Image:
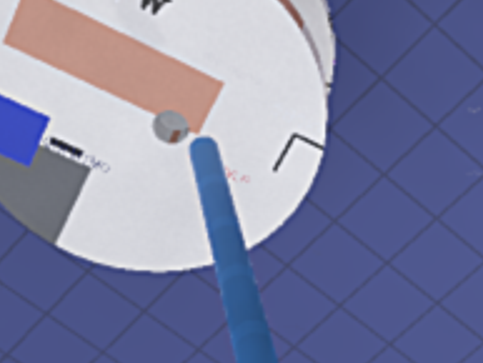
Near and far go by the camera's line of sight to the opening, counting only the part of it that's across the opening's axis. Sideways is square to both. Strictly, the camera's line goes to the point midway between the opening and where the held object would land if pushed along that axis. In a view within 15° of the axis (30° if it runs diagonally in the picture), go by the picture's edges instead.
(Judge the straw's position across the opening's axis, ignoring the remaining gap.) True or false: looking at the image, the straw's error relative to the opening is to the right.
True
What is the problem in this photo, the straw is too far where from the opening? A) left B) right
B
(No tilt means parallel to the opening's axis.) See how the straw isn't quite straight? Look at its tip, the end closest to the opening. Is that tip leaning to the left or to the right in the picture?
Left
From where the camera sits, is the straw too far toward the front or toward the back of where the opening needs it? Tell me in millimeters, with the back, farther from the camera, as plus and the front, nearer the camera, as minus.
-5.1 mm
